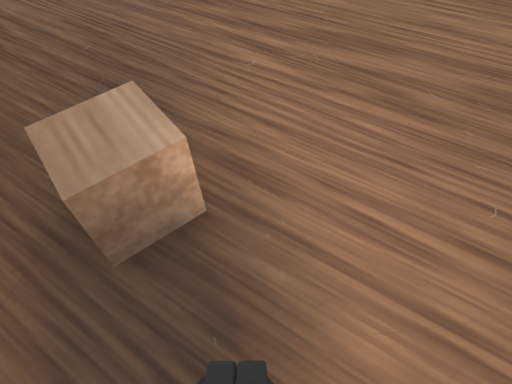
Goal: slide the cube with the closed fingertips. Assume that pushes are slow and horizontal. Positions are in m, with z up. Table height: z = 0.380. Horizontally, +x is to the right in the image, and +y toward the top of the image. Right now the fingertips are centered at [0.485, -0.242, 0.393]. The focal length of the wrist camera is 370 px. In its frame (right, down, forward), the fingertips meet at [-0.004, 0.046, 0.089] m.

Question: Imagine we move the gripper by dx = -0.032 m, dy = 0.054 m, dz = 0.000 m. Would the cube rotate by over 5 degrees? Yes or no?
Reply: No

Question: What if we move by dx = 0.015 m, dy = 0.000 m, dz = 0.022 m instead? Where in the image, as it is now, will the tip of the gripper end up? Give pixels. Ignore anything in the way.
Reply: [303, 354]

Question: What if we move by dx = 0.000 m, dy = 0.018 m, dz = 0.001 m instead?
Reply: [239, 305]

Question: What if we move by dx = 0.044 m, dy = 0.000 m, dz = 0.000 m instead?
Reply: [424, 378]
